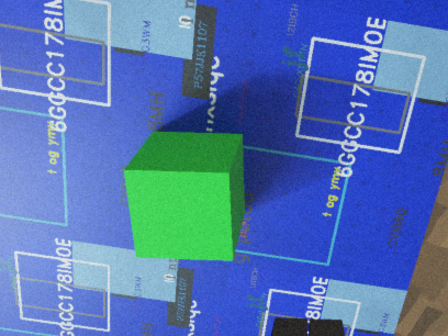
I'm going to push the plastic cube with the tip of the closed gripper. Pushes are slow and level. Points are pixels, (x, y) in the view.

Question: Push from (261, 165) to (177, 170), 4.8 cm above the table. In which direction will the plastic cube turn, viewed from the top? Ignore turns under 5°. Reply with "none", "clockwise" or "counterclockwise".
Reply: counterclockwise

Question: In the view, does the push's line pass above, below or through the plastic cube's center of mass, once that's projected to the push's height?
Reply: Above it

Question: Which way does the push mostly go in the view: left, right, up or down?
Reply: left
